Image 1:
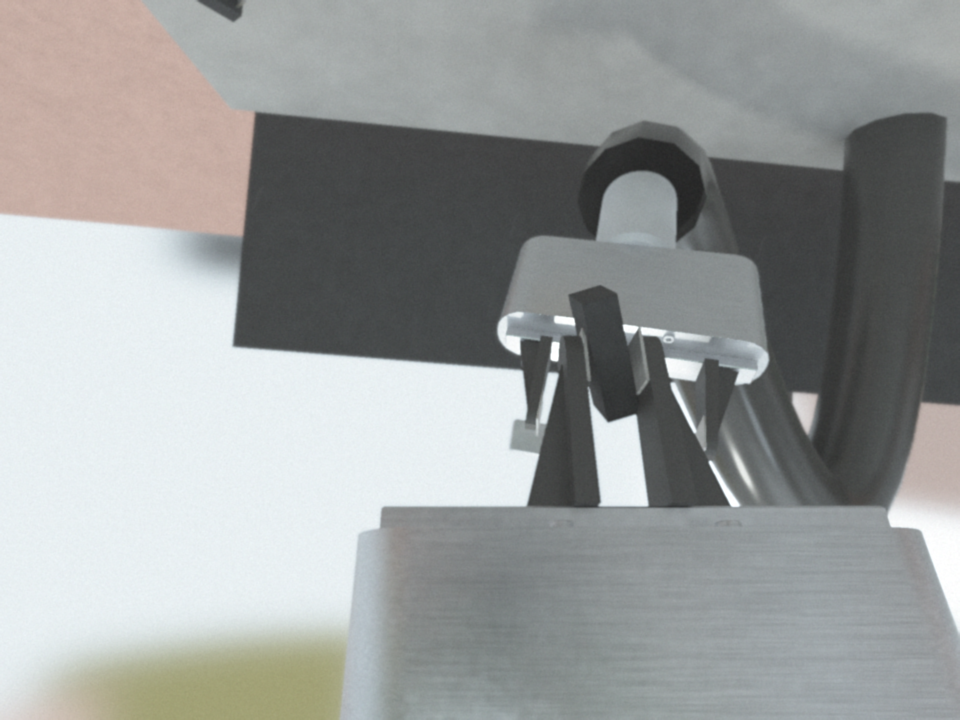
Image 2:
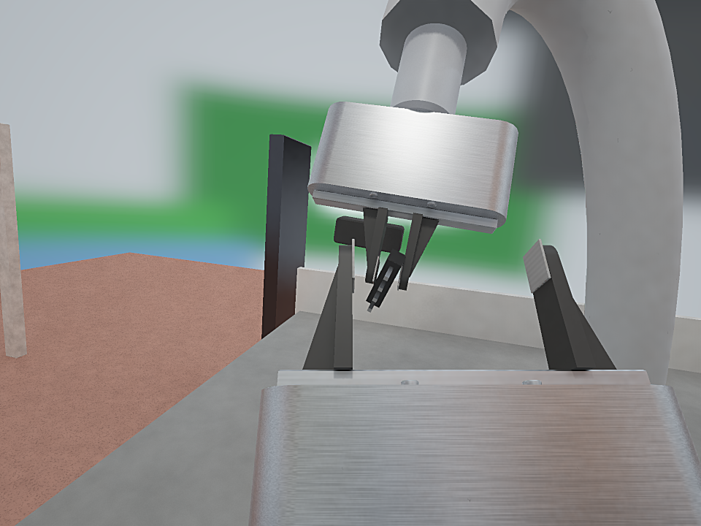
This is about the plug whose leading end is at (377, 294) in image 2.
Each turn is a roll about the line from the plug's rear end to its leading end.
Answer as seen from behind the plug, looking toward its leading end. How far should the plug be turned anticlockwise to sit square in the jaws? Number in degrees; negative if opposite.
-16
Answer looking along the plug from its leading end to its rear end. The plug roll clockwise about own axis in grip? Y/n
yes
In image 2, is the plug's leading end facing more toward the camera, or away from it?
toward
